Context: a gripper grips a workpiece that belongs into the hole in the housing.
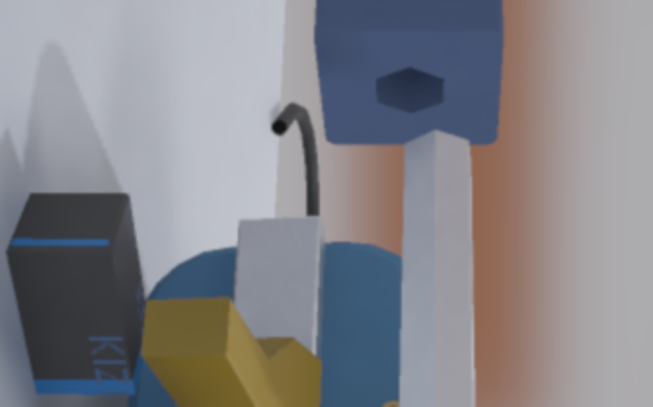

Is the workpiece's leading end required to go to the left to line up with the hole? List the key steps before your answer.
Tip at (438, 154), hole at (410, 90)
Gap along the axis ≈ 10.5 mm
Pushed straight in, it lands at (438, 72)
Its miss has a component of 28.1 px to the right
Scale that way ≈ 9.29 px/mm
Offset = 28.1 / 9.29 = 3.0 mm
So: yes
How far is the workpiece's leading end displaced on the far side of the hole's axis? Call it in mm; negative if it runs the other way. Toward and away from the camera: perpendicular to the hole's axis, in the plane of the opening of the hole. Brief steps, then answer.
Tip at (438, 154), hole at (410, 90)
Gap along the axis ≈ 10.5 mm
Pushed straight in, it lands at (438, 72)
Its miss has a component of 18.1 px nearer to the camera
Scale that way ≈ 5.63 px/mm
Offset = 18.1 / 5.63 = 3.2 mm
So: -3.2
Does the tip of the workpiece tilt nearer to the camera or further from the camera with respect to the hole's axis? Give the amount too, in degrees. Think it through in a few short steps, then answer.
Tip at (438, 154)
20 mm back along its center line: (437, 312)
If it were straight, that would be at (437, 326)
The difference has a component of 12.4 px nearer to the camera
At about 4.84 px/mm, that's 12.4 / 4.84 = 2.6 mm
Its back end leans asin(2.6 / 20) = 7° that way, so its tip points further from the camera
So: 7 deg further
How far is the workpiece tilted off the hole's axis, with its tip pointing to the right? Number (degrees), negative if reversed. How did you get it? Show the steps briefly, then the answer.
Tip at (438, 154)
20 mm back along its center line: (437, 312)
If it were straight, that would be at (437, 326)
The difference has a component of 0.4 px to the left
At about 10.45 px/mm, that's 0.4 / 10.45 = 0.0 mm
Its back end leans asin(0.0 / 20) = 0° that way
So: 0
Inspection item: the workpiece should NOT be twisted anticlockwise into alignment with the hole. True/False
True
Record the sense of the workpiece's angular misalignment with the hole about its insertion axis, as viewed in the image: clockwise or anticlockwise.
anticlockwise
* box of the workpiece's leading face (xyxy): [405, 131, 470, 177]
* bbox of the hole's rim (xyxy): [375, 68, 443, 112]
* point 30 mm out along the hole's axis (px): (406, 337)
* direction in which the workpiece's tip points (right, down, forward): [0.00, -0.80, 0.60]
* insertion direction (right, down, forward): [0.00, -0.87, 0.49]
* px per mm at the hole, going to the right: 9.2
